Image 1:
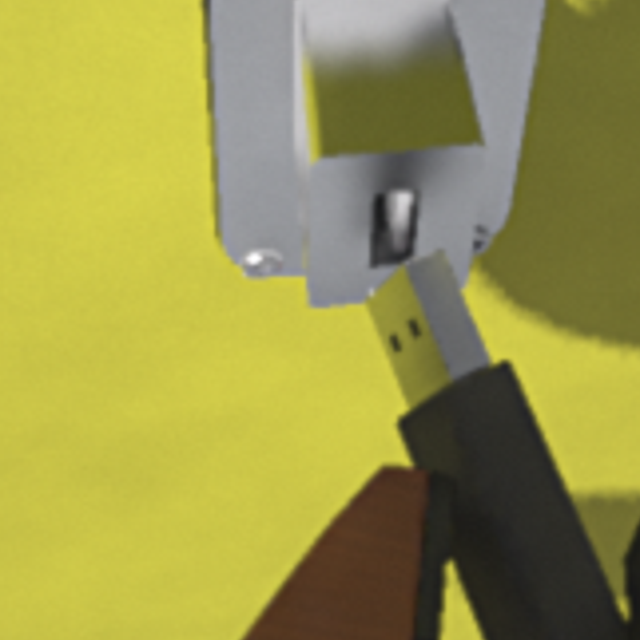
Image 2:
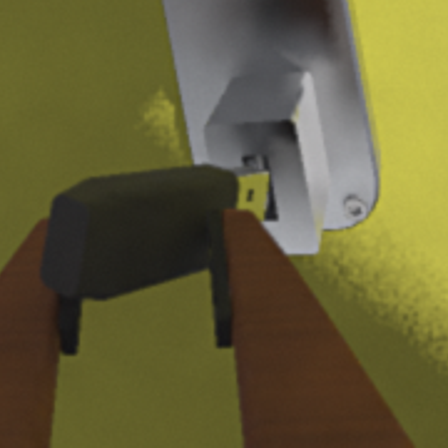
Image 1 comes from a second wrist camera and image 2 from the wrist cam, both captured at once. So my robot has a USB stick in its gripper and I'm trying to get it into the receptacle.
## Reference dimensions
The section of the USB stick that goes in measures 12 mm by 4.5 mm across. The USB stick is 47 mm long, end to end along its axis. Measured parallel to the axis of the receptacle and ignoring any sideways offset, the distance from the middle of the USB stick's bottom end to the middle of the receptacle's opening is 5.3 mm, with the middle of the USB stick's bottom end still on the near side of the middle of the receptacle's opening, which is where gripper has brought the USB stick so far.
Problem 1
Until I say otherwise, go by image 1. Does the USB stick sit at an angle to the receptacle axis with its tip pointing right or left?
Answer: Left

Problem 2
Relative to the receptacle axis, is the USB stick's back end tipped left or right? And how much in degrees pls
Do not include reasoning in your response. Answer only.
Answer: Right, 14 degrees

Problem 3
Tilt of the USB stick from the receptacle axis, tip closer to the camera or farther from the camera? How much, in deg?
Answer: Closer, 26 degrees

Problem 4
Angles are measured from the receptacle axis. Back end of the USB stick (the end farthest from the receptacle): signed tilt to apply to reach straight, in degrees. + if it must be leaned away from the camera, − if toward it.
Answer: -26°

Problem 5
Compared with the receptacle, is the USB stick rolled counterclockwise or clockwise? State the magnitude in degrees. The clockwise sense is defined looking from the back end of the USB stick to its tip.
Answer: Clockwise, 12 degrees

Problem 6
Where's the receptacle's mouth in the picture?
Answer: (394, 230)

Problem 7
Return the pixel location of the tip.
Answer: (401, 273)

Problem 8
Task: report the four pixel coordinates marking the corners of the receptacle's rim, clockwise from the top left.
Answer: (373, 194), (421, 189), (413, 263), (368, 268)

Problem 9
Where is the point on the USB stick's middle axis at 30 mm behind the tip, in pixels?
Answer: (530, 576)

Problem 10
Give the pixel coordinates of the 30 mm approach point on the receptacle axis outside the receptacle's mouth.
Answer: (438, 516)

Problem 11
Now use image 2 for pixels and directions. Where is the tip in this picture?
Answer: (254, 204)

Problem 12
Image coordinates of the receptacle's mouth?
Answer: (260, 188)

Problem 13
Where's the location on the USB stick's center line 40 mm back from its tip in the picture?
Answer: (98, 237)

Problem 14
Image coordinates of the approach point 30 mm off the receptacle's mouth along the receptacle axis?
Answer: (223, 295)

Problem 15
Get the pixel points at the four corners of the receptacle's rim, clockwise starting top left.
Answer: (240, 156), (267, 154), (279, 221), (253, 222)

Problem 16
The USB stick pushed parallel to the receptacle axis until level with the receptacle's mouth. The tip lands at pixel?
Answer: (259, 188)

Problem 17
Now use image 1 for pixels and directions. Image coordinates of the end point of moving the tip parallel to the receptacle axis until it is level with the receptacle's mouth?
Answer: (395, 229)

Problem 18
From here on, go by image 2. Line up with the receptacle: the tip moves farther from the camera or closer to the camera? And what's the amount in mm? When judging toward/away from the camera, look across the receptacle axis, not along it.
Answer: Closer, 0.1 mm
